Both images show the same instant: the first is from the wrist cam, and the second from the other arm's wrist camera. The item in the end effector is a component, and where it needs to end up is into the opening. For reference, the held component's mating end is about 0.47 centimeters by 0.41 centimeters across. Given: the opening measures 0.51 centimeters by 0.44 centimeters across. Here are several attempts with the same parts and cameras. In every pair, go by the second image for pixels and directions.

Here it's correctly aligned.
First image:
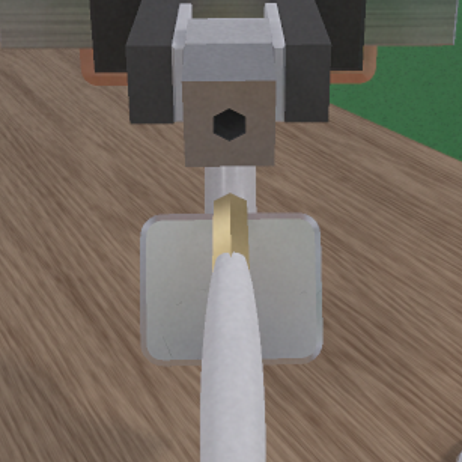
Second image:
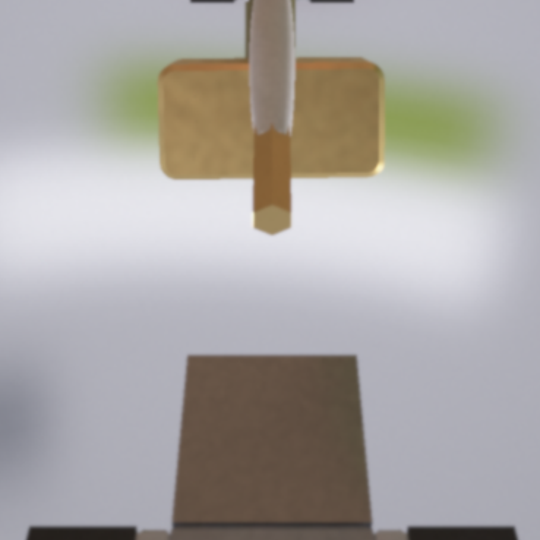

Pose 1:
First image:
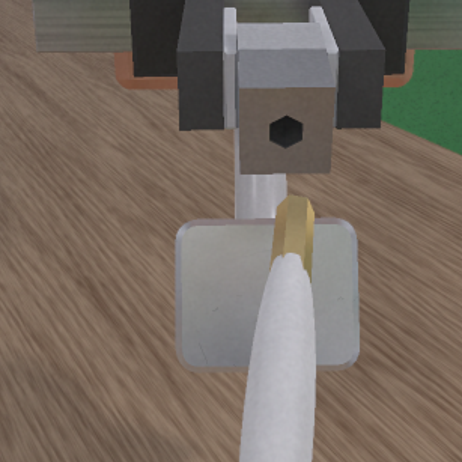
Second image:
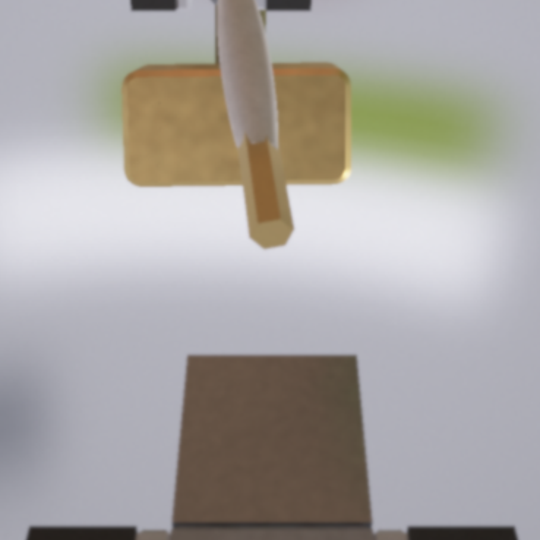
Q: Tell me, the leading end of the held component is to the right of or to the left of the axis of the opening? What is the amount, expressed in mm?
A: 0 mm
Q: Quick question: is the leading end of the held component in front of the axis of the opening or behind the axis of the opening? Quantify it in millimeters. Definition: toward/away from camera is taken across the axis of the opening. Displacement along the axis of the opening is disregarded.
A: 0 mm
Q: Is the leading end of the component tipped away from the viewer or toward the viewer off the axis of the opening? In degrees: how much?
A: 0 deg
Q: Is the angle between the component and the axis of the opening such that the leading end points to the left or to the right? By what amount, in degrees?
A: 6 deg right
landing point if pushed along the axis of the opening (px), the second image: (272, 406)

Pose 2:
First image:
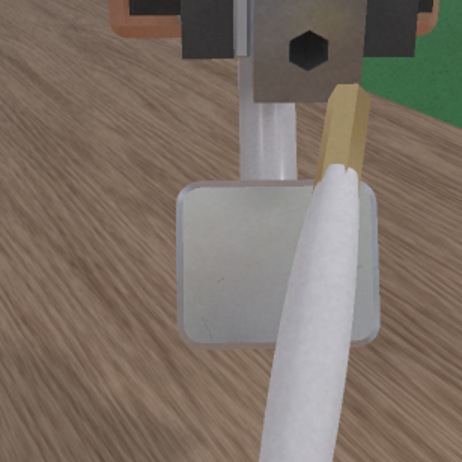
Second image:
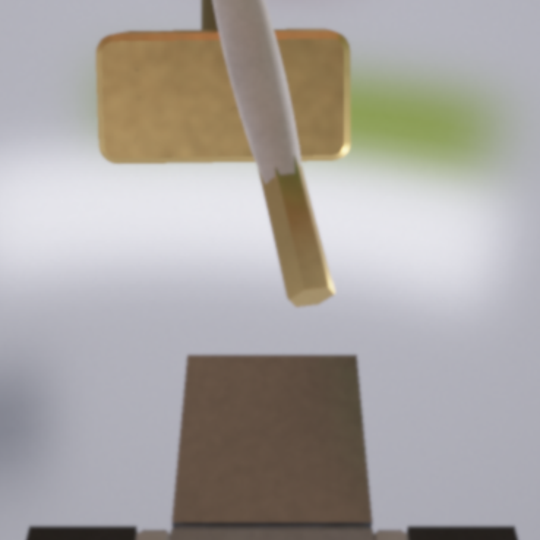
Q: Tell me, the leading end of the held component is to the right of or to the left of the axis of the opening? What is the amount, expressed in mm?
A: 4 mm right
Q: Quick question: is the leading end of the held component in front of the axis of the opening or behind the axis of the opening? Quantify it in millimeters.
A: 1 mm in front
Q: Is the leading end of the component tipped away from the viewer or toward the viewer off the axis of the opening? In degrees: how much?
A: 18 deg away
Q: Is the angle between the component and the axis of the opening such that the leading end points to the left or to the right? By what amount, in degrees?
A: 11 deg right
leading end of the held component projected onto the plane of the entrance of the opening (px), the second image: (316, 401)

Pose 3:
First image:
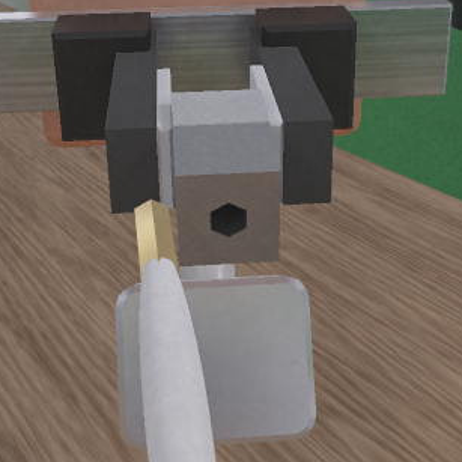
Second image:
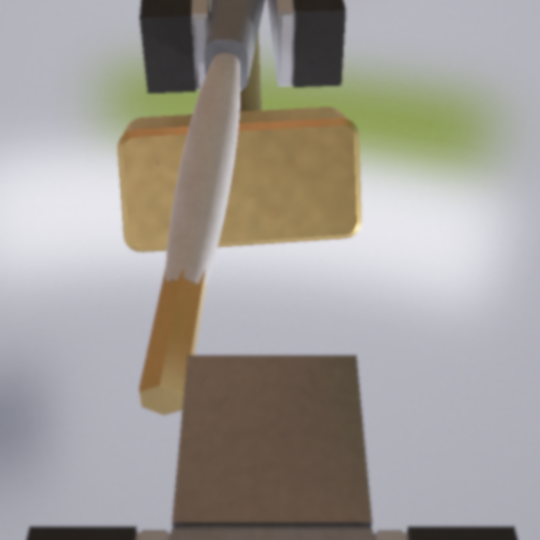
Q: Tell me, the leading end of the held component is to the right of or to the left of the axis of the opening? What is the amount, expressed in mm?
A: 9 mm left
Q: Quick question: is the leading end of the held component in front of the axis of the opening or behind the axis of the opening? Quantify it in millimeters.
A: 4 mm behind
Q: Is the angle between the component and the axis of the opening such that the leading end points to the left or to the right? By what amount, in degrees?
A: 4 deg left
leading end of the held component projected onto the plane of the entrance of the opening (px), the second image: (158, 429)
